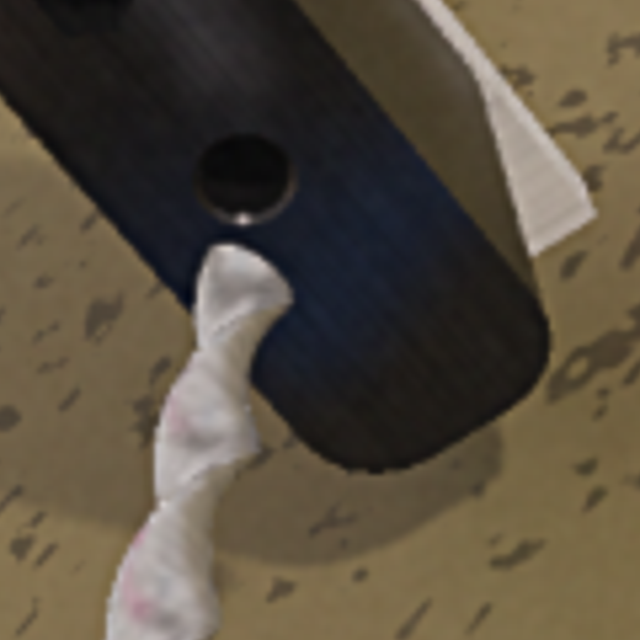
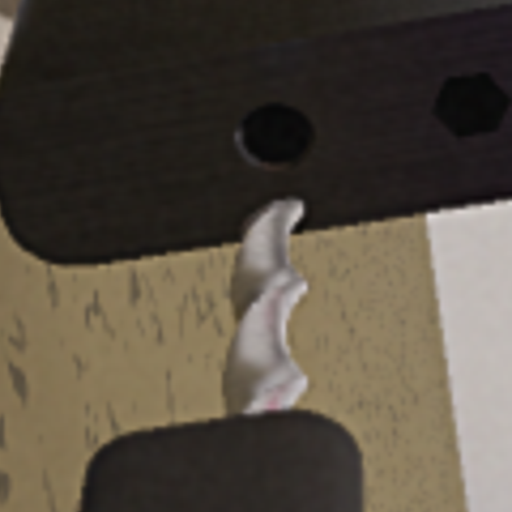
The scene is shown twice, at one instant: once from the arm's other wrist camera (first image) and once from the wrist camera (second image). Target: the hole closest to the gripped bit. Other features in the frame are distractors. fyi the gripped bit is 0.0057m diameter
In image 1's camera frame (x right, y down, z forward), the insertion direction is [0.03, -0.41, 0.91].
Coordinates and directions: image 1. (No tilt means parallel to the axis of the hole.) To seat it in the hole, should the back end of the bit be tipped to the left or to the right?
right
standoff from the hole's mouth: 12.3 mm
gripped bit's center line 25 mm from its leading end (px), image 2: x=265, y=372
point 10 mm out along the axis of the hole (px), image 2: x=272, y=204
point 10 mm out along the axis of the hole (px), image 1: x=250, y=254
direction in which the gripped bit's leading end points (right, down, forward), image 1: [0.20, -0.47, 0.86]
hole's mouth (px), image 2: x=275, y=137
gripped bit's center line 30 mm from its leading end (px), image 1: x=168, y=602
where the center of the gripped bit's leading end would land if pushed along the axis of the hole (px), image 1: x=243, y=179
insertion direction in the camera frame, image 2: [0.03, -0.41, 0.91]
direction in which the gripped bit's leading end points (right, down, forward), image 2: [0.02, -0.24, 0.97]
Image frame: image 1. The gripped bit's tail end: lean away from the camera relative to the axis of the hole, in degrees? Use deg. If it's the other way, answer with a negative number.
3
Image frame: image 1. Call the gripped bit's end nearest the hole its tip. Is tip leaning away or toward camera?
toward
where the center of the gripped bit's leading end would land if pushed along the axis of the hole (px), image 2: x=275, y=136
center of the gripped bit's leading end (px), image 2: x=271, y=219
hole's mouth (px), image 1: x=244, y=179
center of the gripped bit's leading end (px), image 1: x=250, y=273
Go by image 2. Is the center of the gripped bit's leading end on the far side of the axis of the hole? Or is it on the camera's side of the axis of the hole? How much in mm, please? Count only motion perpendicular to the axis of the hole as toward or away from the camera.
camera's side, 0.1 mm
